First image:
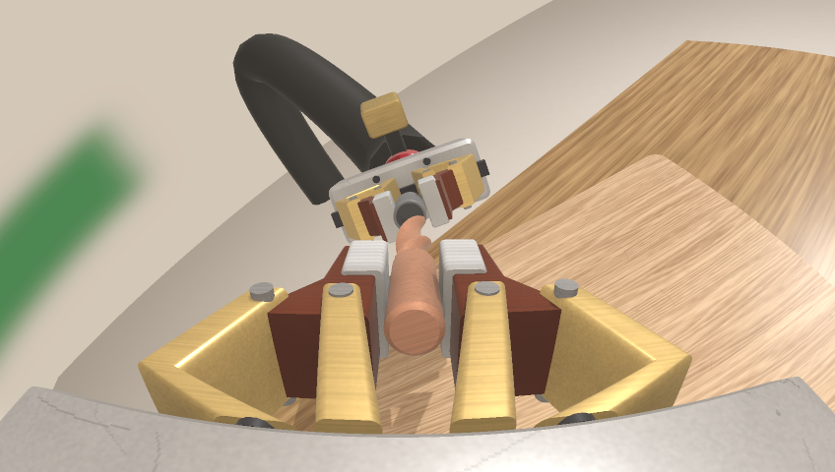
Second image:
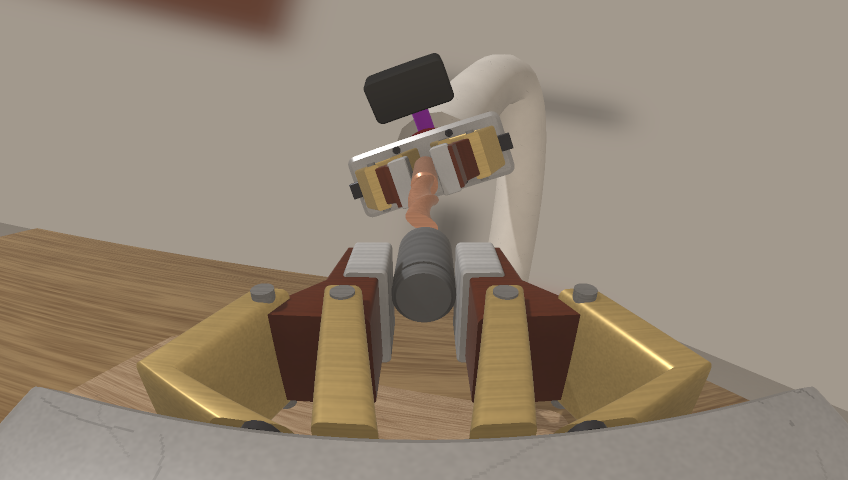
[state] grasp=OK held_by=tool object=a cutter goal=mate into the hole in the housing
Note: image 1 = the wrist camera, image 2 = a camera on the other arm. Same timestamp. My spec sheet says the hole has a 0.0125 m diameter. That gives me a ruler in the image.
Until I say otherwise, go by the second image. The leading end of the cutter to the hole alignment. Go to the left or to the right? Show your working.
Leading end at (421, 222), hole at (425, 251)
Gap along the axis ≈ 23.8 mm
Pushed straight in, it lands at (419, 251)
Its miss has a component of 5.5 px to the left
Scale that way ≈ 3.54 px/mm
Offset = 5.5 / 3.54 = 1.6 mm
=> right
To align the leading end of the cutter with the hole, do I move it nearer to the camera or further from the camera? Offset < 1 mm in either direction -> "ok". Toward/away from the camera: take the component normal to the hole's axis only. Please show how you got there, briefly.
Leading end at (421, 222), hole at (425, 251)
Gap along the axis ≈ 23.8 mm
Pushed straight in, it lands at (419, 251)
Its miss has a component of 0.3 px further from the camera
Scale that way ≈ 3.25 px/mm
Offset = 0.3 / 3.25 = 0.1 mm
=> ok
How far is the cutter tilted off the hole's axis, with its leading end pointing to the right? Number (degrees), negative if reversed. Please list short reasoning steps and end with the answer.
Leading end at (421, 222)
50 mm back along its center line: (424, 184)
If it were straight, that would be at (424, 184)
The difference has a component of 0.0 px to the left
At about 2.24 px/mm, that's 0.0 / 2.24 = 0.0 mm
Its rear end leans asin(0.0 / 50) = 0° that way
=> 0
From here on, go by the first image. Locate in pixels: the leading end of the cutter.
(413, 227)
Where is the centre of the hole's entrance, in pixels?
(409, 216)
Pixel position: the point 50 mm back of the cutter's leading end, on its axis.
(413, 269)
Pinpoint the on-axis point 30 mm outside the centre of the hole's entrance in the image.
(409, 233)
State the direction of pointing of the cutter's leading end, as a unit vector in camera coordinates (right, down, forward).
[-0.01, -0.25, 0.97]
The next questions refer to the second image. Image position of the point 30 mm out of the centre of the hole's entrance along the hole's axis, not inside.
(426, 216)
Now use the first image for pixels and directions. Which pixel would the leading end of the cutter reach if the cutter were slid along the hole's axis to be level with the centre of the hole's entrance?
(413, 215)
